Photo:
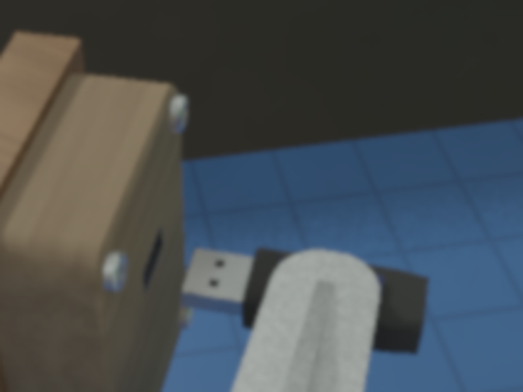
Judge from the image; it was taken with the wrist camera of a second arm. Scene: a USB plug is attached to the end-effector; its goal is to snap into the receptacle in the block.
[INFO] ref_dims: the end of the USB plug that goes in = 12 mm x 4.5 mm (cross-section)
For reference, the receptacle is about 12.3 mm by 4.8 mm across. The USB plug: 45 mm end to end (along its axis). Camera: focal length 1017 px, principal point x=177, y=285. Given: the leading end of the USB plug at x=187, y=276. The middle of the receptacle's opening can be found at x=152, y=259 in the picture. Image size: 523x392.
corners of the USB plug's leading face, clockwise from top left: x=195, y=247, x=195, y=263, x=180, y=307, x=180, y=290
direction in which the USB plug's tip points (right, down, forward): [-0.97, -0.16, 0.18]
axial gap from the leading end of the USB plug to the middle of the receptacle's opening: 7 mm
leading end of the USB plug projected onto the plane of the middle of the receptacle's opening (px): x=154, y=271

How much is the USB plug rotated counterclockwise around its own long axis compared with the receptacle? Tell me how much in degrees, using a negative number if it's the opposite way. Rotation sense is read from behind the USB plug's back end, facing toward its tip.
0.0

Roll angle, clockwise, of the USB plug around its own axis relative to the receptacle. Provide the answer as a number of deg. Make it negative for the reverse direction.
0.0

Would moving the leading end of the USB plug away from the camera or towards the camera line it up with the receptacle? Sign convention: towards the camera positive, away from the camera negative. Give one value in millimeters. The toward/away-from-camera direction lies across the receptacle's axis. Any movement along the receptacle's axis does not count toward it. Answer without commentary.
3
